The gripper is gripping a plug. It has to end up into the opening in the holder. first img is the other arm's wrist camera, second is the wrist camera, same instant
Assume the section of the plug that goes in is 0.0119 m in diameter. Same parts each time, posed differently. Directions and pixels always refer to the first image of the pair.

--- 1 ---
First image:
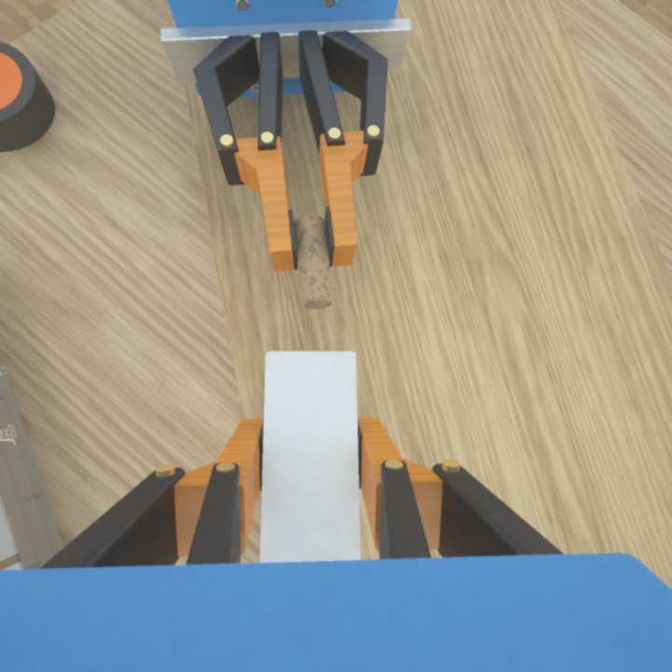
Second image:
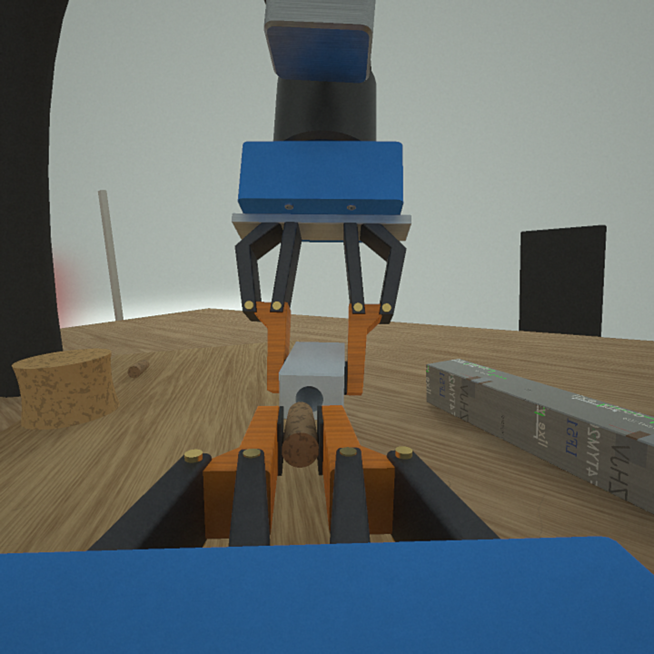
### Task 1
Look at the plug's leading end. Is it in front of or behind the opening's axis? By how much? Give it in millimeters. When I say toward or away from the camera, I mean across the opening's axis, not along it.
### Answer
0.9 mm in front
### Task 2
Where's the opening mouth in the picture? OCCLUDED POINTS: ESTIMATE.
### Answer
(313, 358)

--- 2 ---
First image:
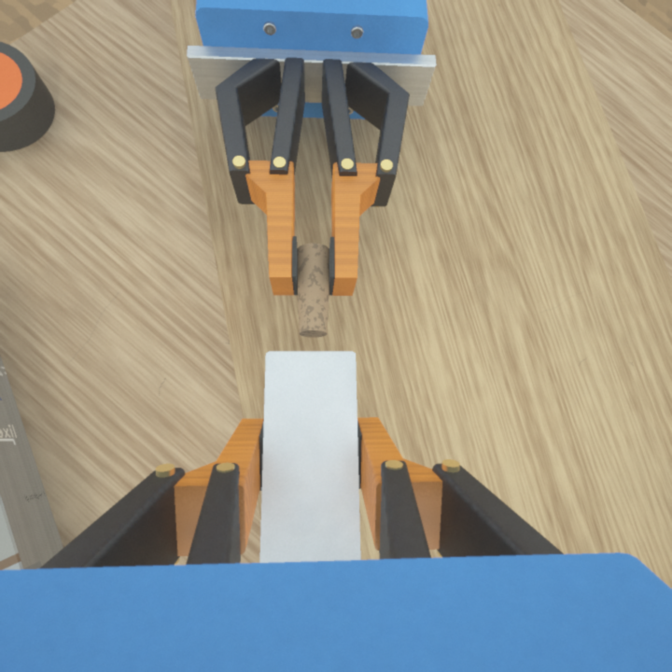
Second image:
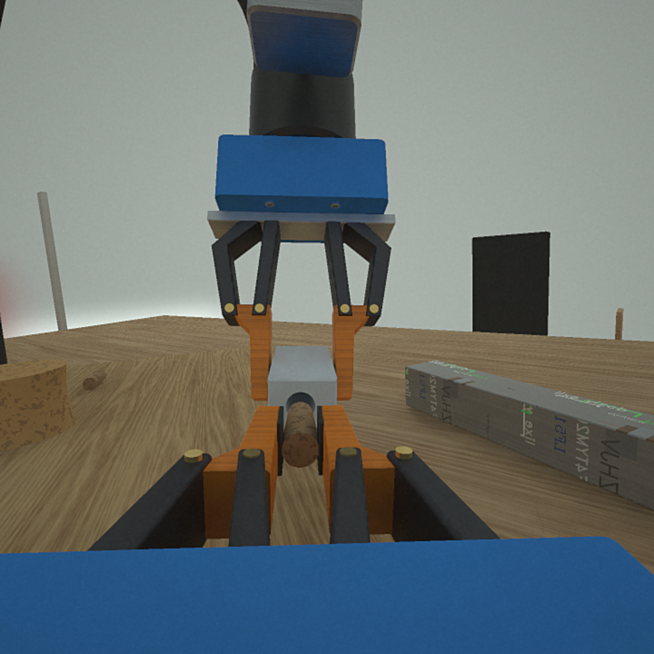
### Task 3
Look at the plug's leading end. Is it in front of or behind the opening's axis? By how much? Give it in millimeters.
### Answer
0.0 mm
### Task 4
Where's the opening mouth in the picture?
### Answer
(313, 358)

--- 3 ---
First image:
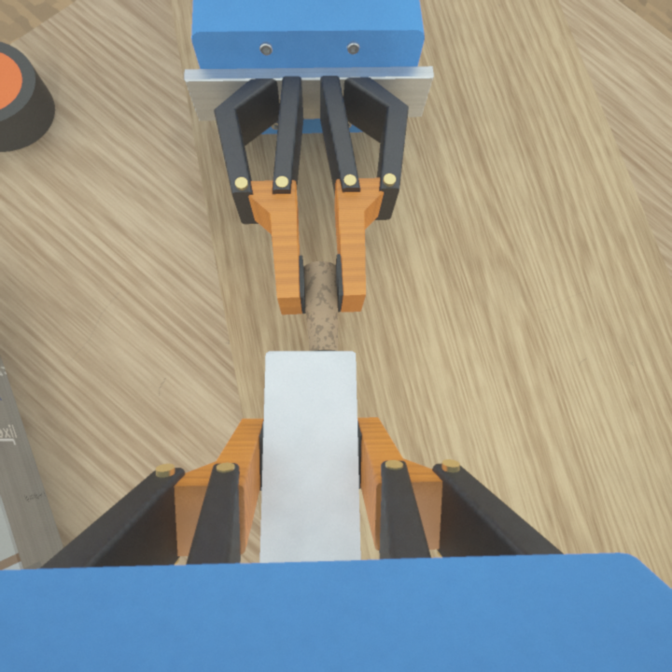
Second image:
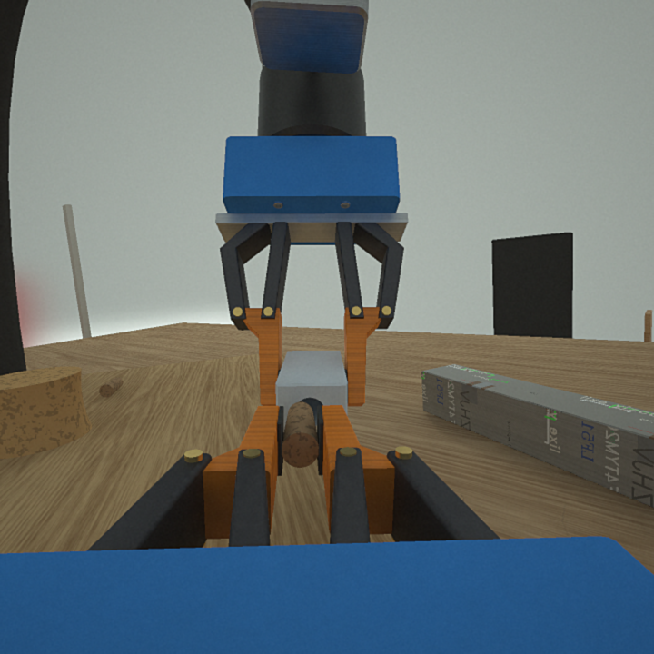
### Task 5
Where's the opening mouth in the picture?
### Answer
(313, 358)

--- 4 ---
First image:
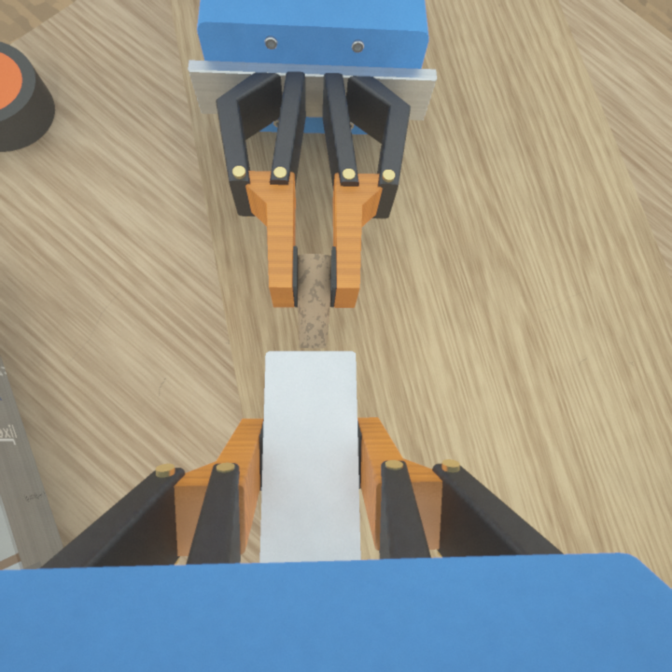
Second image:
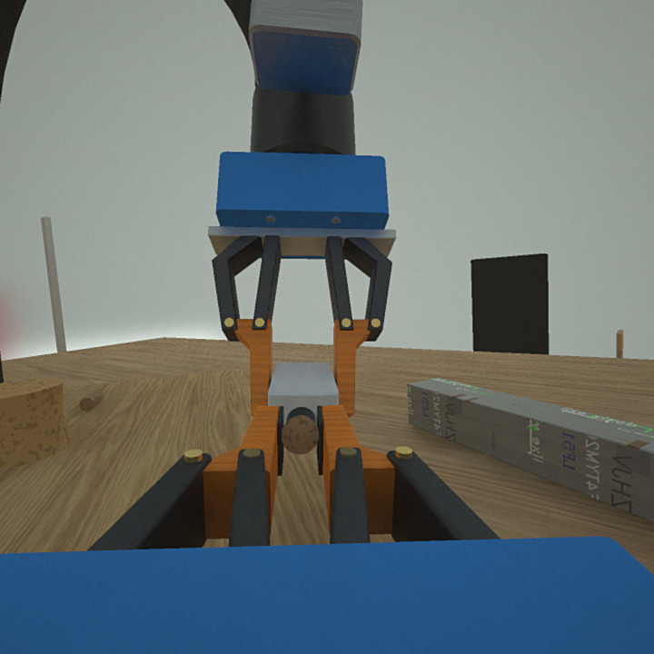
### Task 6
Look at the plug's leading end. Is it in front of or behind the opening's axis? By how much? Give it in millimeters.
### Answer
1.6 mm behind
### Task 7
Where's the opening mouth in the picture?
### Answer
(313, 358)

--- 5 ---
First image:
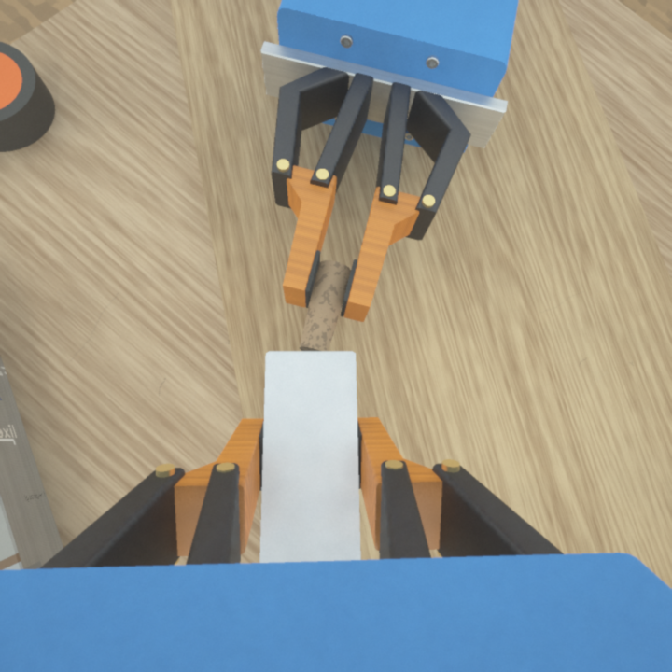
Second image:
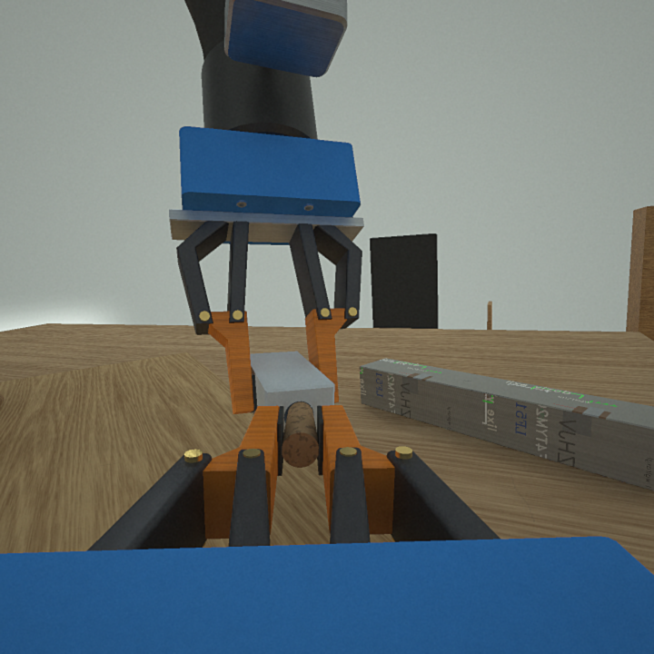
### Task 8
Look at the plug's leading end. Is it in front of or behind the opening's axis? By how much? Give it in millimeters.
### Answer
1.7 mm in front
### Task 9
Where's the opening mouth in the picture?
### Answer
(313, 358)

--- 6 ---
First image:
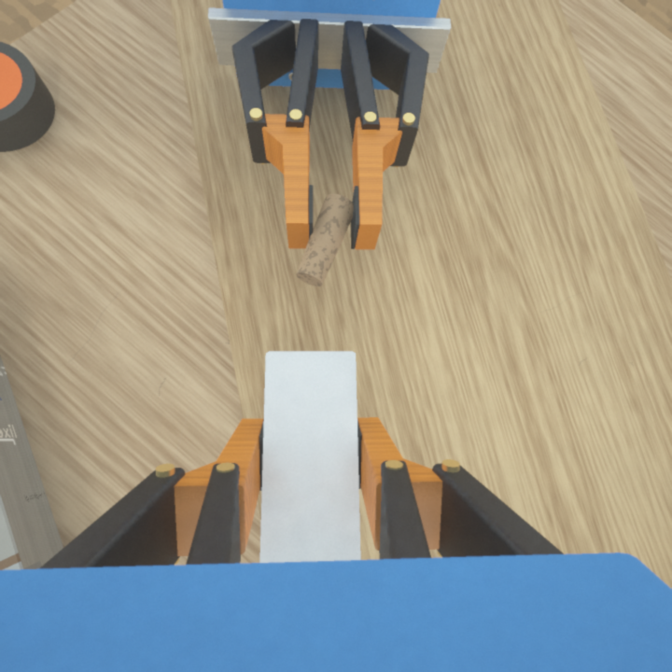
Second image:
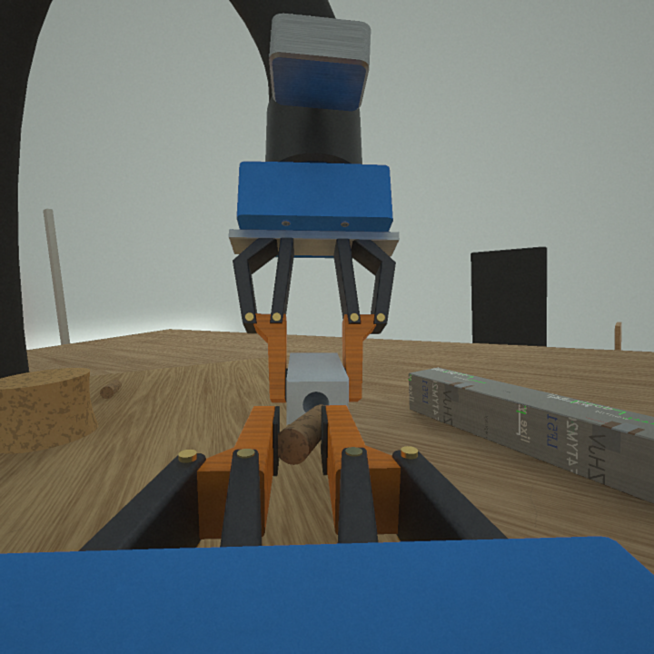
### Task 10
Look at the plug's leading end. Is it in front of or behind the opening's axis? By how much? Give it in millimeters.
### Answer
4.0 mm in front
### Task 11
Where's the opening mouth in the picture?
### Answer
(313, 358)
